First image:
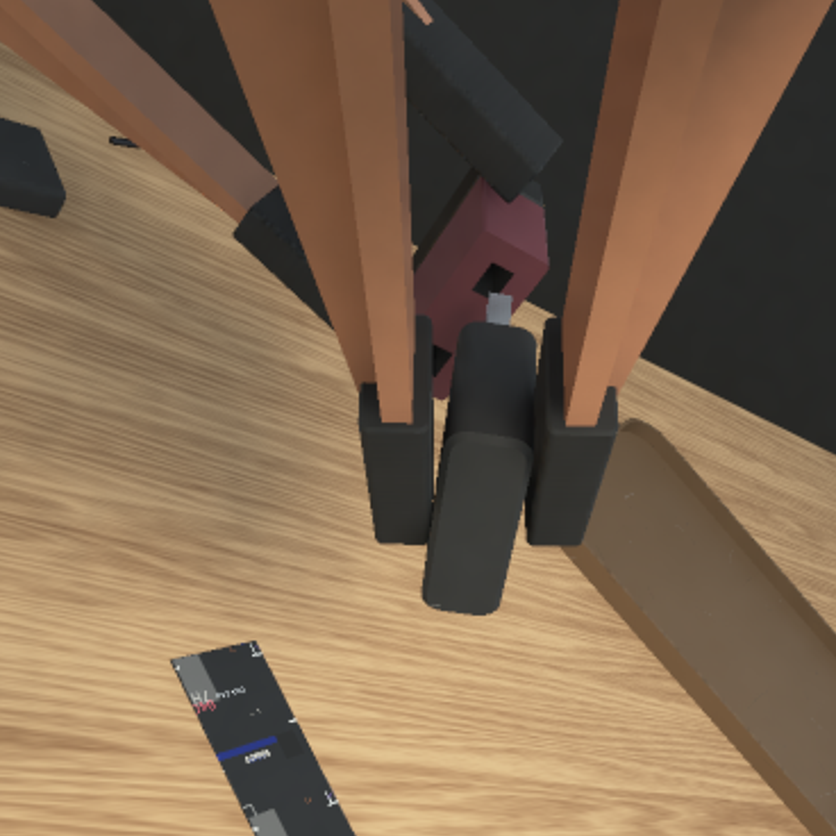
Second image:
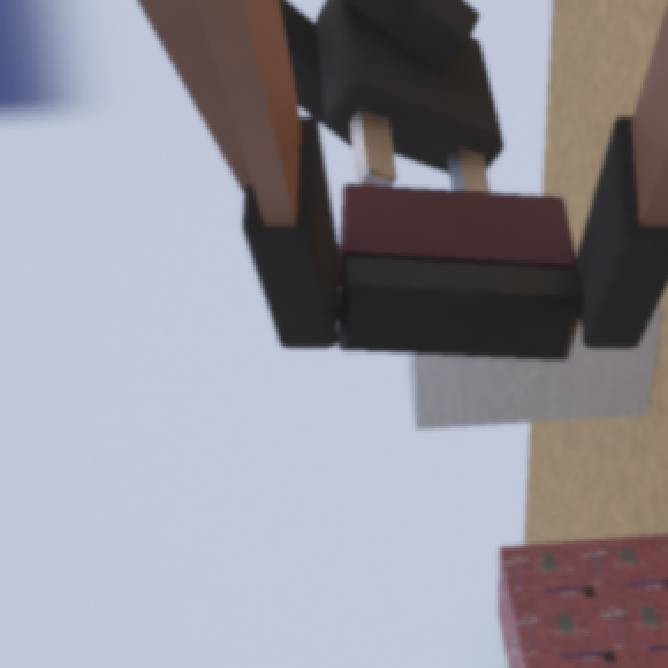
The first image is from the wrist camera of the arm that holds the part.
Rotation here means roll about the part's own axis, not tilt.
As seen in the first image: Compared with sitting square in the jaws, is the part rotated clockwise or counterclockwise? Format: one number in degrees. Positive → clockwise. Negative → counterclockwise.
+7
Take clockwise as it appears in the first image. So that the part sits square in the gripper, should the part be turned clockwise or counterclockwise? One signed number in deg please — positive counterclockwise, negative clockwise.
+7
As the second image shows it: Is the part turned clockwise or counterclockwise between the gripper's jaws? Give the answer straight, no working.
Counterclockwise
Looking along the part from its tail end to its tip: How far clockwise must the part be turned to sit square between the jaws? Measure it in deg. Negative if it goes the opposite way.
-7
